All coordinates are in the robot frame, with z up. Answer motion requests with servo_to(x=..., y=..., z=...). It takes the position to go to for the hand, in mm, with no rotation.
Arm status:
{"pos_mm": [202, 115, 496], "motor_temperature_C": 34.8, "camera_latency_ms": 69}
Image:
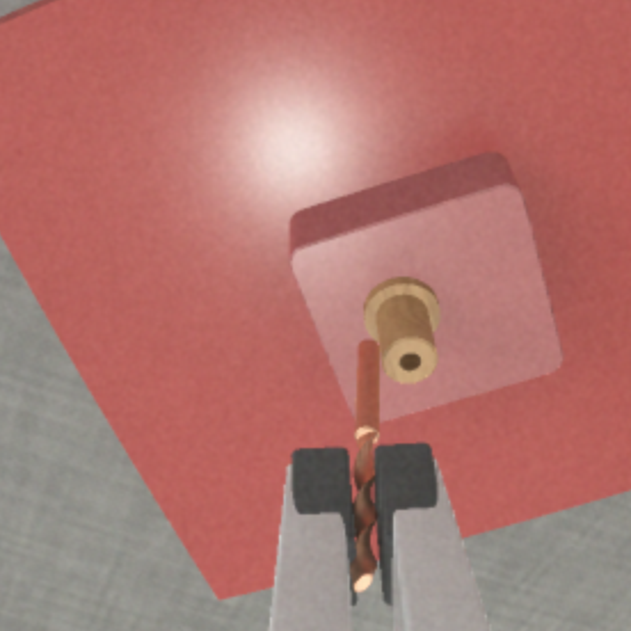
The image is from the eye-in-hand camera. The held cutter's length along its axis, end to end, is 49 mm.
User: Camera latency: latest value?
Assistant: 69 ms

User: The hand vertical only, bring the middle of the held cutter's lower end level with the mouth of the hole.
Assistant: servo_to(x=202, y=115, z=495)

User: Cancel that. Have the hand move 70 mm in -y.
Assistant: servo_to(x=202, y=45, z=496)
